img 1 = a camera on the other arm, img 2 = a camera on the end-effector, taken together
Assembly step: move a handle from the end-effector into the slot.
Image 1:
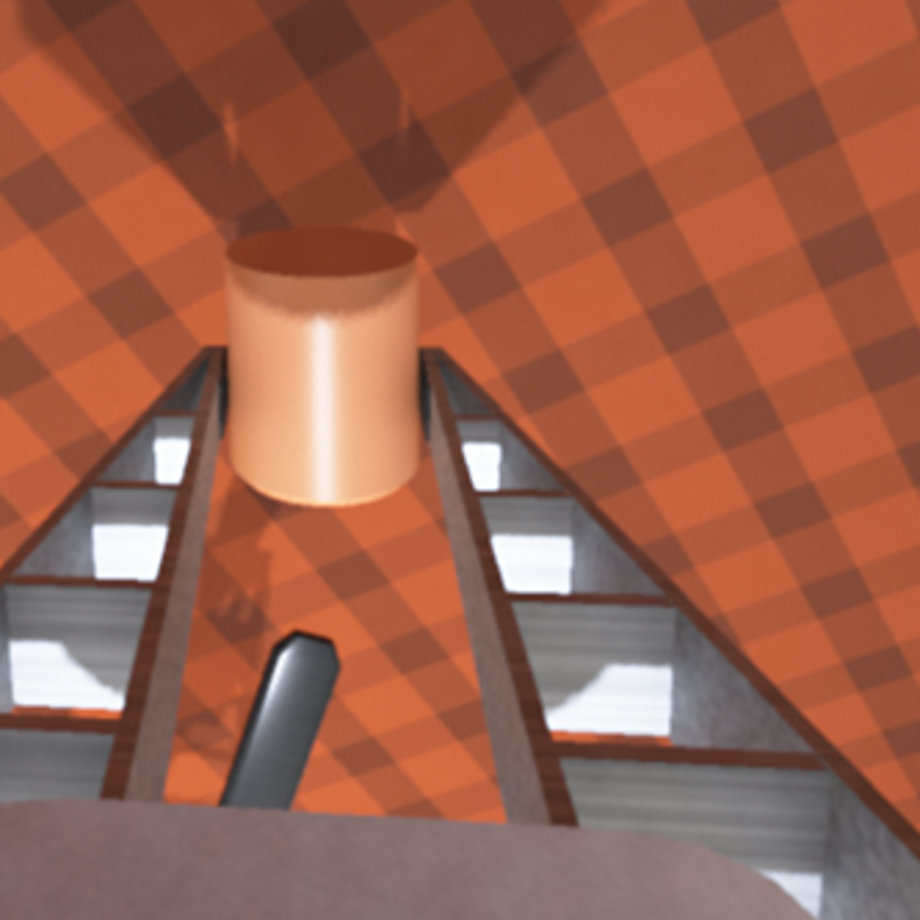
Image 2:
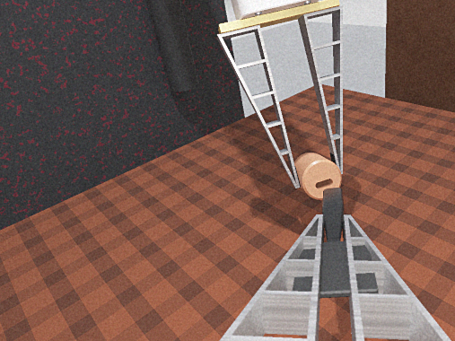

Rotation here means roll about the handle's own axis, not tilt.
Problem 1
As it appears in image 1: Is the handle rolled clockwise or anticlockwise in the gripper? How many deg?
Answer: 5° clockwise
